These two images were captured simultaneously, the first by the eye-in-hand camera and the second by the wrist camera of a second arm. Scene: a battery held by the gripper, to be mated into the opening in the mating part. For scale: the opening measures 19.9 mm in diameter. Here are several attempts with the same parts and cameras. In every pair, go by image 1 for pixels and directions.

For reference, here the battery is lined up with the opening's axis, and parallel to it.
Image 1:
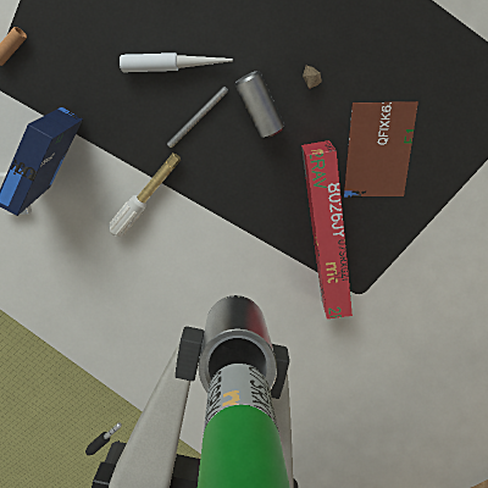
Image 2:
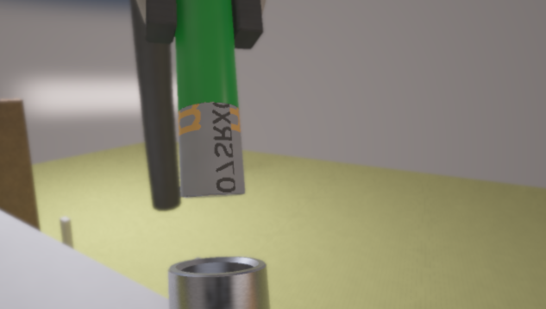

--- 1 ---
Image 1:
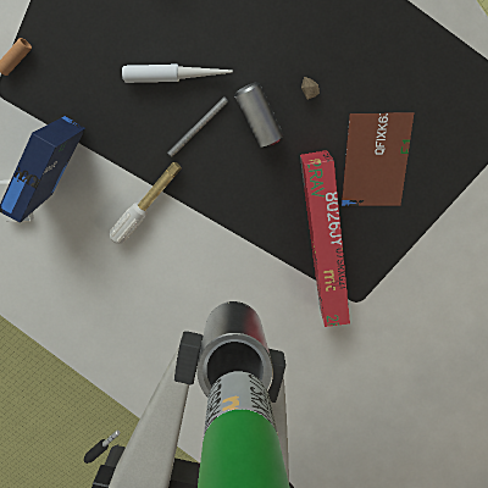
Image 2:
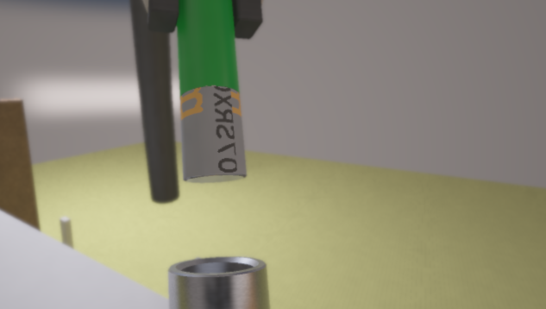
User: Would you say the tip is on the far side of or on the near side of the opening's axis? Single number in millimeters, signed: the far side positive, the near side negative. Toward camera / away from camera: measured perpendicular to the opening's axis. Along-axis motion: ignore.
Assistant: 0.0
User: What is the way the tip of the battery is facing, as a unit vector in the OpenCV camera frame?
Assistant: [0.01, 0.05, 1.00]

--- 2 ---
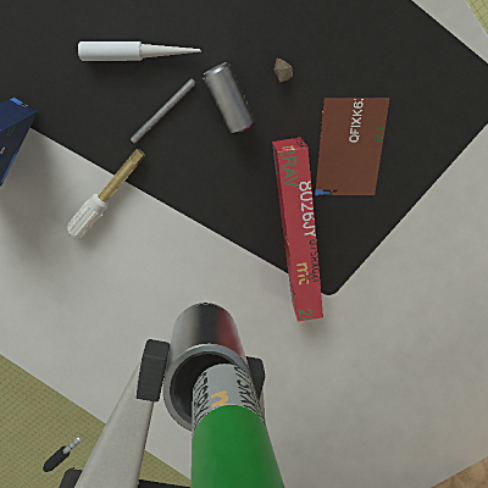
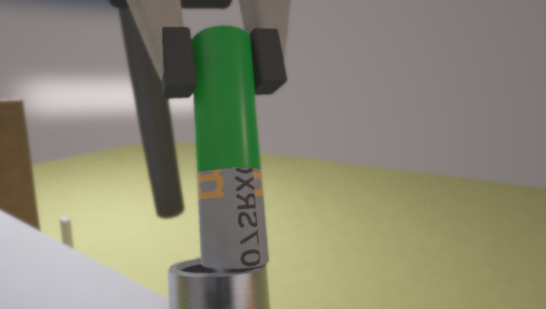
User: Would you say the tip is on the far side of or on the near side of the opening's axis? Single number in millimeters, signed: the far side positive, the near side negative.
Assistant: +2.0
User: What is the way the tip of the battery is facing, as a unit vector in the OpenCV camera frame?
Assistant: [-0.06, 0.00, 1.00]

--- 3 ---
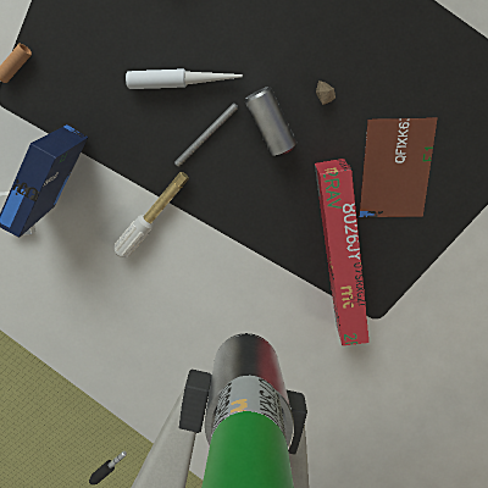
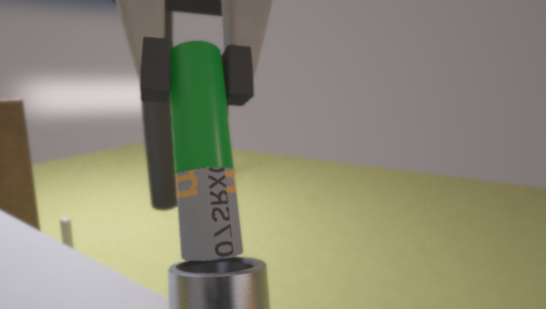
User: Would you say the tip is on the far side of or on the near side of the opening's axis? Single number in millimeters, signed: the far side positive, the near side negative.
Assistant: -6.2
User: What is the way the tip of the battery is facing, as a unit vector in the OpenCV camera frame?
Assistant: [0.07, 0.07, 1.00]

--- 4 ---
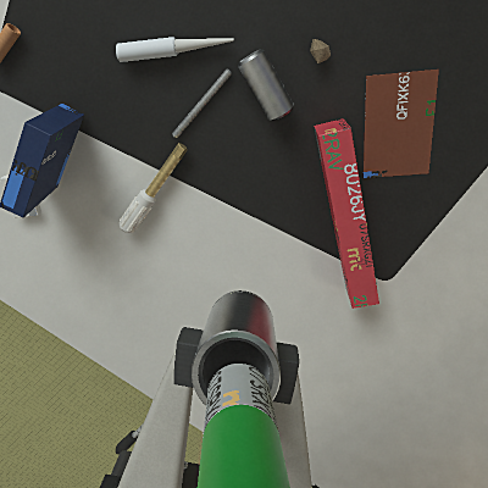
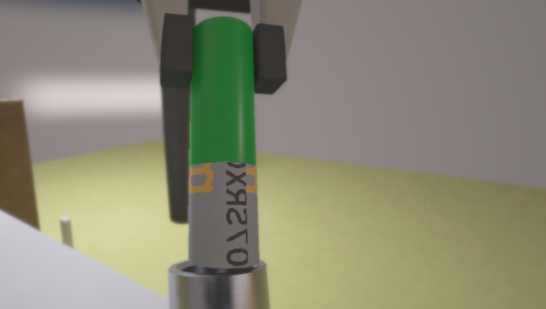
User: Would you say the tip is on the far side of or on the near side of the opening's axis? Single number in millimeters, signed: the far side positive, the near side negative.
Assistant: +5.0
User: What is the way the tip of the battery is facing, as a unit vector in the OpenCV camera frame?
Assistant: [0.01, -0.01, 1.00]
